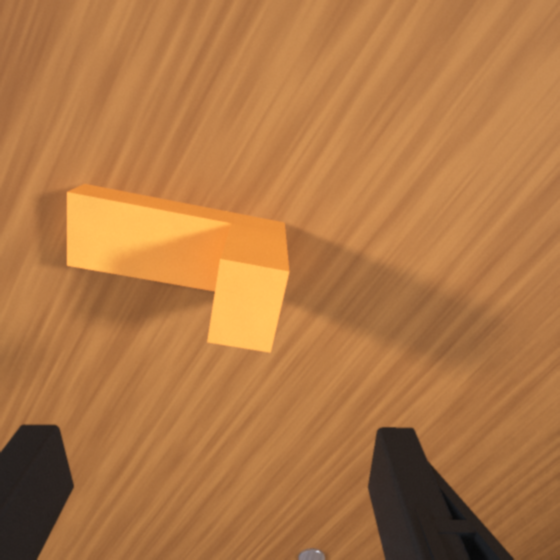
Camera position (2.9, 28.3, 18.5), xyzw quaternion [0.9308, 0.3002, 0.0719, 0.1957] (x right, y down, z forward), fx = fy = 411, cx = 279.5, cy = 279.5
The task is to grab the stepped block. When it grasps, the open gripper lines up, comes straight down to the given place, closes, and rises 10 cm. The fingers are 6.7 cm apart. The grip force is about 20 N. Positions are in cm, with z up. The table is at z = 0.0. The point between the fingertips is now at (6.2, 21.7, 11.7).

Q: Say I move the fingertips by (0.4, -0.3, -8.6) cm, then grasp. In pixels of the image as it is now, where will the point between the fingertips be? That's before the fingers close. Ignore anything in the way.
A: (250, 300)

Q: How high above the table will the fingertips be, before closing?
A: 3.2 cm

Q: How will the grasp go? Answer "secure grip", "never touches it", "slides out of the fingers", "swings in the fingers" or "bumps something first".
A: secure grip

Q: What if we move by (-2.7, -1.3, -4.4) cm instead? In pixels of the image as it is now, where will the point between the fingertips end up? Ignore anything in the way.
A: (143, 333)

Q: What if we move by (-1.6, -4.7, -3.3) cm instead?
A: (110, 443)
